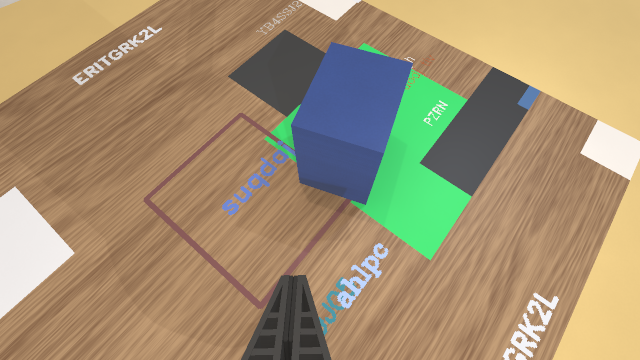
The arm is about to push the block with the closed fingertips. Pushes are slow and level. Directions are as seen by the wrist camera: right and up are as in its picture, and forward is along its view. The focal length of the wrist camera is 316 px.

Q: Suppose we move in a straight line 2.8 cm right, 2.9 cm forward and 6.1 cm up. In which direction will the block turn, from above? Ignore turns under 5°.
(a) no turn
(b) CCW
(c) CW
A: b

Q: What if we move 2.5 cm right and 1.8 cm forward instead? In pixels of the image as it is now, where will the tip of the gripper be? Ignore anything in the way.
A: [354, 275]

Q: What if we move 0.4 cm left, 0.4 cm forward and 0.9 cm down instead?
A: [285, 309]
